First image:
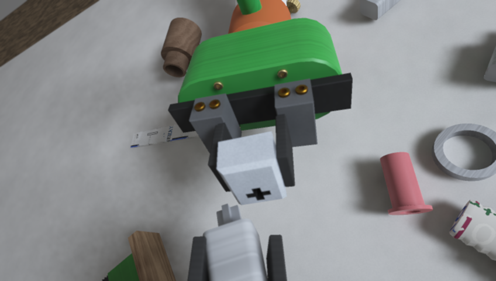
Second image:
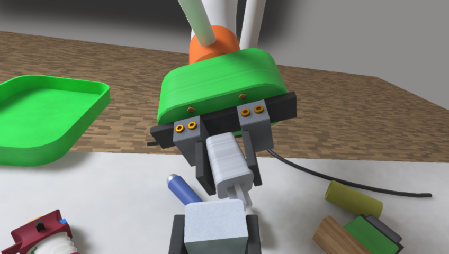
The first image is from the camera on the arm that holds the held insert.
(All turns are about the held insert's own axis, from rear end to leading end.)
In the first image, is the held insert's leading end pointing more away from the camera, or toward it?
Away
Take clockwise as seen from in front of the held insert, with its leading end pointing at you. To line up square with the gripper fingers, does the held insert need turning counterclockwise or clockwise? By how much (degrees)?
14 deg counterclockwise
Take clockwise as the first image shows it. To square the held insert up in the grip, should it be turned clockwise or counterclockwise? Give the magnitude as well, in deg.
14 deg clockwise
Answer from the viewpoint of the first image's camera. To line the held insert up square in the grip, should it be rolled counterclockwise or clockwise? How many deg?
14 deg clockwise
